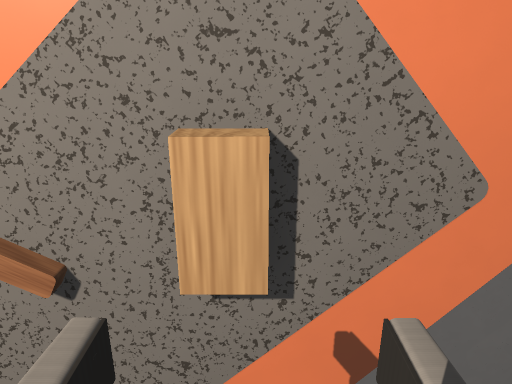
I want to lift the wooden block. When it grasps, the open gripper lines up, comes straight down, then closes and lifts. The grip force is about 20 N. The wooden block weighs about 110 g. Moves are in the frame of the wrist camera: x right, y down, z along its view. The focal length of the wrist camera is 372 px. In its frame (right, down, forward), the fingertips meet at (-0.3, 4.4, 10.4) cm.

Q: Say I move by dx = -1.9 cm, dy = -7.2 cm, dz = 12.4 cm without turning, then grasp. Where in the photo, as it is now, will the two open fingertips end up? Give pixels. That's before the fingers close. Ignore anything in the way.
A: (158, 146) and (281, 147)

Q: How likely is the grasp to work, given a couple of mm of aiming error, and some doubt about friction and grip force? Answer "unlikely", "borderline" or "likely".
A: likely

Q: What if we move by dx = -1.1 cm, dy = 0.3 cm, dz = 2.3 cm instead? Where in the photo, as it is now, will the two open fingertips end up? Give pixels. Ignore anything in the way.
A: (106, 329) and (325, 330)
